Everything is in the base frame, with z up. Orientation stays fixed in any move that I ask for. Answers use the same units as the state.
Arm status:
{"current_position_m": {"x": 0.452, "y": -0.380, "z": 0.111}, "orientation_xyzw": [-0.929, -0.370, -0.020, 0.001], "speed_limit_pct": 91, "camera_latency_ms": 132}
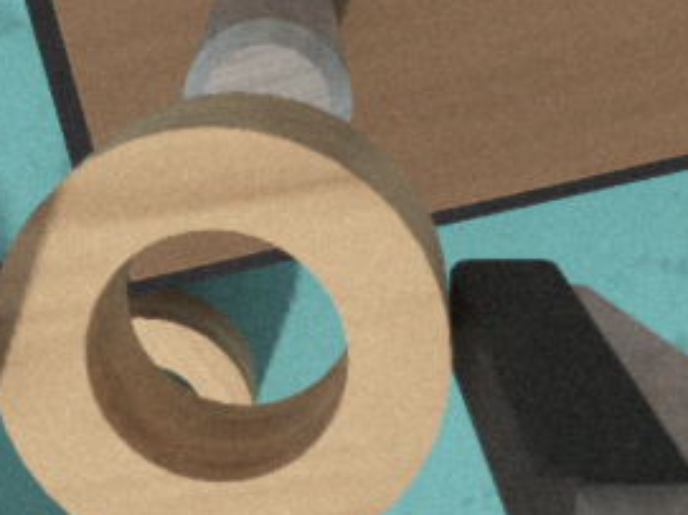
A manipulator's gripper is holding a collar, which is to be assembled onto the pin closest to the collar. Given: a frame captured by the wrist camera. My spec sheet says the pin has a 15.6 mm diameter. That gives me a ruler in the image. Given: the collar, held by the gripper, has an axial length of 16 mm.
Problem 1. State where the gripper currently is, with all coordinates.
{"x": 0.452, "y": -0.380, "z": 0.111}

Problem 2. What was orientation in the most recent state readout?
[-0.929, -0.370, -0.020, 0.001]
